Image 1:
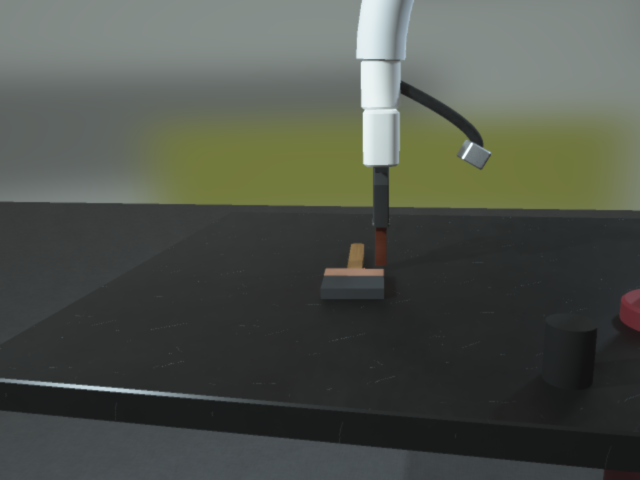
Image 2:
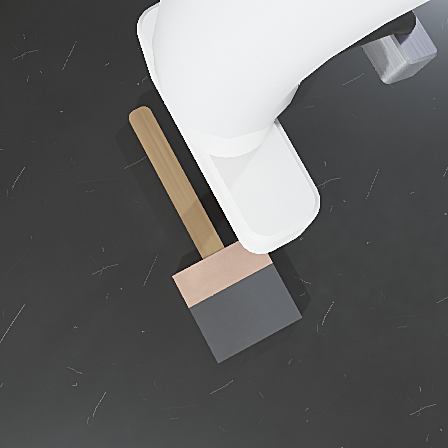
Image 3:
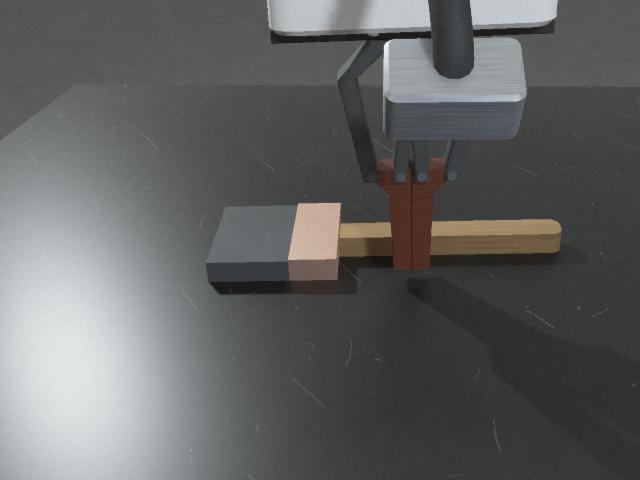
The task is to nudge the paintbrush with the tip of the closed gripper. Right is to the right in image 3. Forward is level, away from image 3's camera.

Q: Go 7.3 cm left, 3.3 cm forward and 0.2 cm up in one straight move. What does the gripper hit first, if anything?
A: The paintbrush
